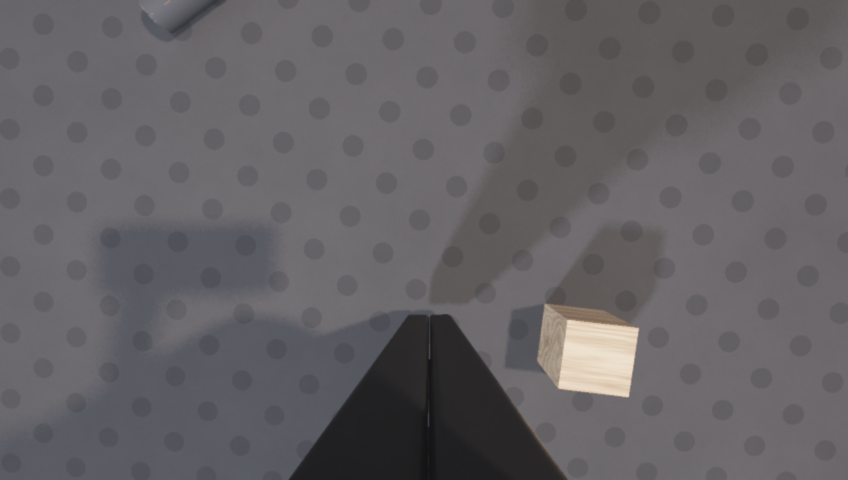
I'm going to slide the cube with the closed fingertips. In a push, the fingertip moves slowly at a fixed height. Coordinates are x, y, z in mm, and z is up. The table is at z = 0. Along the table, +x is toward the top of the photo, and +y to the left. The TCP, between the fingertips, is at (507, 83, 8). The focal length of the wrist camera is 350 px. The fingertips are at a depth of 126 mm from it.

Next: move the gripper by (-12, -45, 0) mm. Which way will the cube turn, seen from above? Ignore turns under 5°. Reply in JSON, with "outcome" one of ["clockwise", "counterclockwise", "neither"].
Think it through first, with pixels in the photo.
The push goes from (429, 325) to (553, 359).
In the photo, it goes mostly right.
The center of mass is at (583, 346). Projected to the push's height, it's at (579, 343).
The push's line passes below the center of mass.
Pushing right, below the center of mass, turns it counterclockwise.
Answer: {"outcome": "counterclockwise"}

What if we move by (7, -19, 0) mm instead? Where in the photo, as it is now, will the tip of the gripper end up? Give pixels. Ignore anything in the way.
(482, 305)

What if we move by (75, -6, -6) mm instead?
(446, 118)

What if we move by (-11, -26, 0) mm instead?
(501, 356)

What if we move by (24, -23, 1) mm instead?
(494, 260)

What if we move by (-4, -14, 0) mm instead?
(469, 335)
